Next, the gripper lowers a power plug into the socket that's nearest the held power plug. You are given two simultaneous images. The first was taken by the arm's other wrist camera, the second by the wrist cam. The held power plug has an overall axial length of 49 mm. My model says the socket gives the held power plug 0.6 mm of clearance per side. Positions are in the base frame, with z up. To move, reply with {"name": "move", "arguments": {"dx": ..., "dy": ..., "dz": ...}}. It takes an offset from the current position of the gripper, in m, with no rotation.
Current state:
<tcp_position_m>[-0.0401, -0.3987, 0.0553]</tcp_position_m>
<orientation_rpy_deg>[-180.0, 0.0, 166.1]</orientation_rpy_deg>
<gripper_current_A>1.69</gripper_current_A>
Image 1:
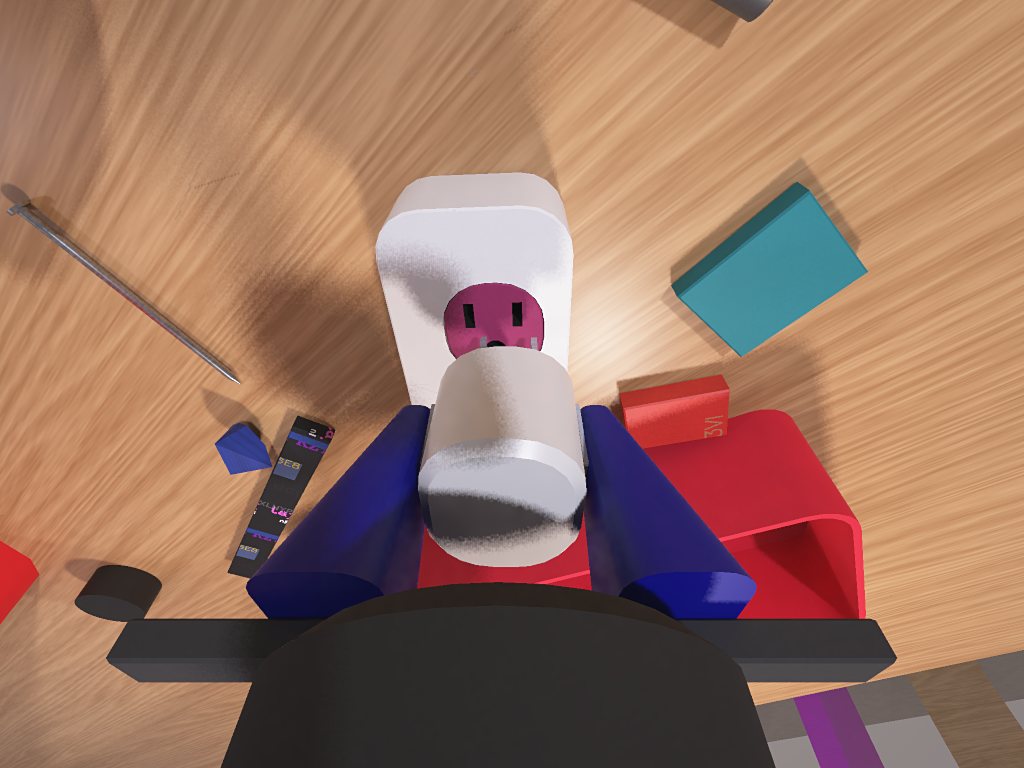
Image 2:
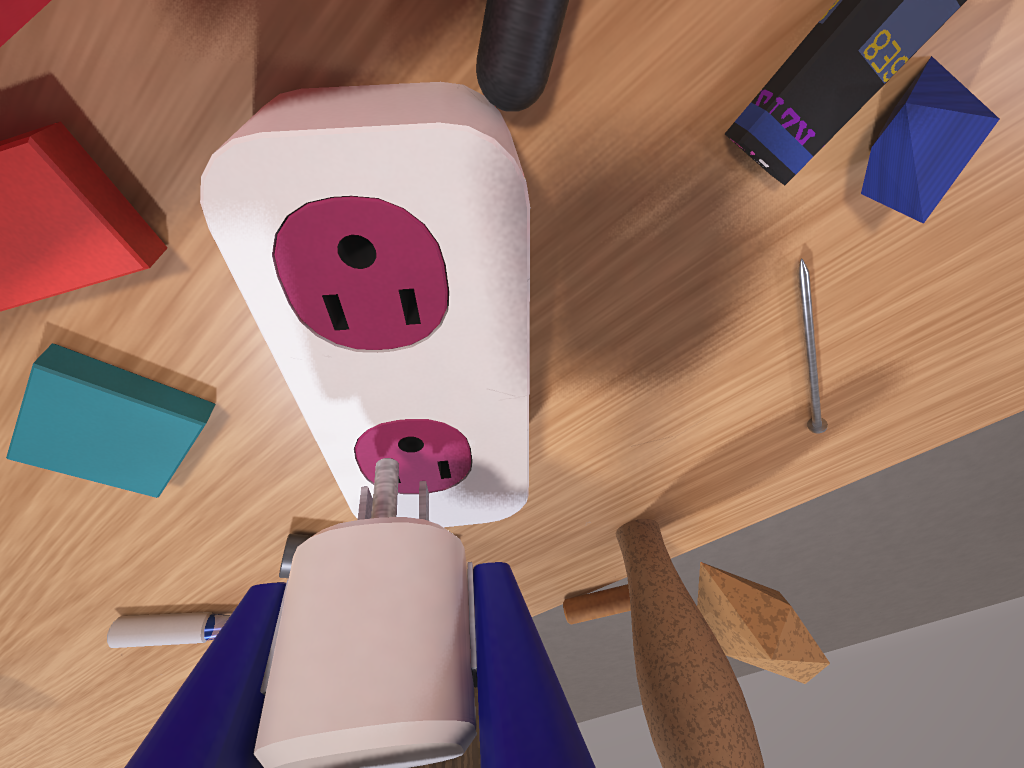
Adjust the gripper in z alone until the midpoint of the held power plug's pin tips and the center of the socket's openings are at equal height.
{"name": "move", "arguments": {"dx": 0.0000, "dy": 0.0000, "dz": -0.0079}}
